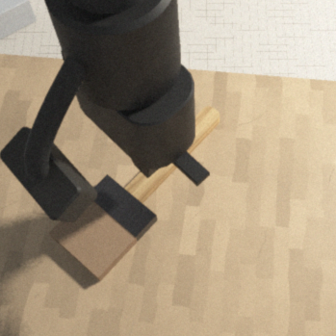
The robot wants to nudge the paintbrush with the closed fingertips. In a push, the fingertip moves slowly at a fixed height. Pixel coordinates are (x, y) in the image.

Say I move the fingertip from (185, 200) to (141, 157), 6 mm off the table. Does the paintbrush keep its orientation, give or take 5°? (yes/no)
no
